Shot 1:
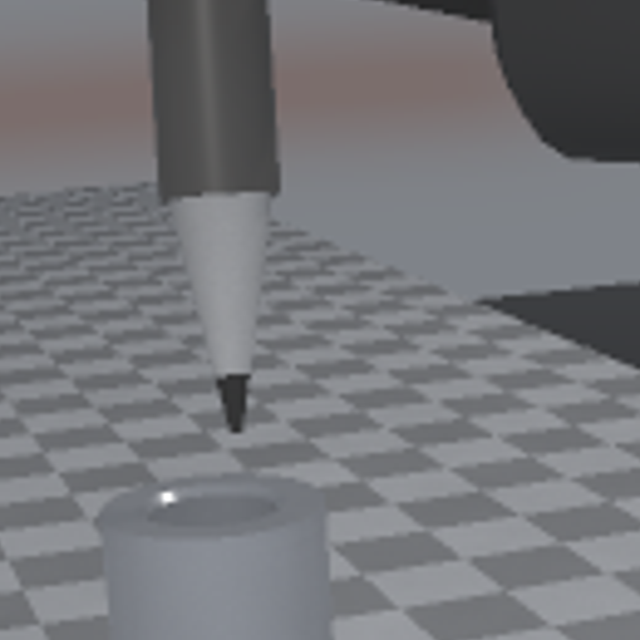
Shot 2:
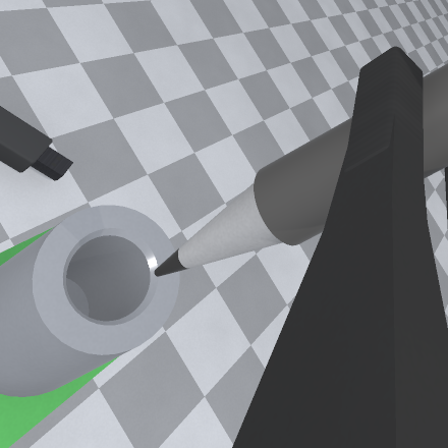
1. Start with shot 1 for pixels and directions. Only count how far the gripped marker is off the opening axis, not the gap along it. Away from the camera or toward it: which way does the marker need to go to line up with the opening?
toward
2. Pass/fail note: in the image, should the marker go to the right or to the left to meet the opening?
To the left
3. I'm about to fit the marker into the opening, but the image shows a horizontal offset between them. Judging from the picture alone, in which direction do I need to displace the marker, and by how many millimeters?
Left, 4.5 mm.
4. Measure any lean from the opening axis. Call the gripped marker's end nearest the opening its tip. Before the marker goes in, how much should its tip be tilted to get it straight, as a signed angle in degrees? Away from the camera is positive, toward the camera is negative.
+11°
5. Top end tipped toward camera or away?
away
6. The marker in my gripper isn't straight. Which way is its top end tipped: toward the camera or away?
Away from the camera.
